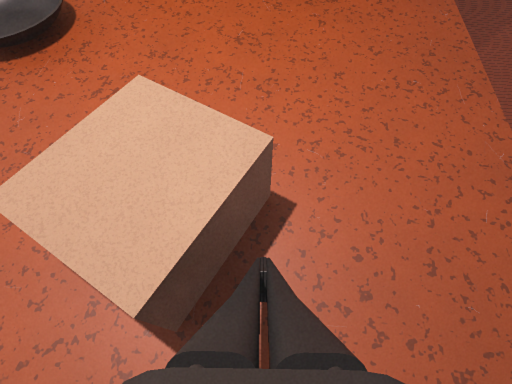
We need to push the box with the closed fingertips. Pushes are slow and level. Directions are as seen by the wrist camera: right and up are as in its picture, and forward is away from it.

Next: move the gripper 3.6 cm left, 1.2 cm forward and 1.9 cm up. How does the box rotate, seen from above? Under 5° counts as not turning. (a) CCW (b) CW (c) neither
c
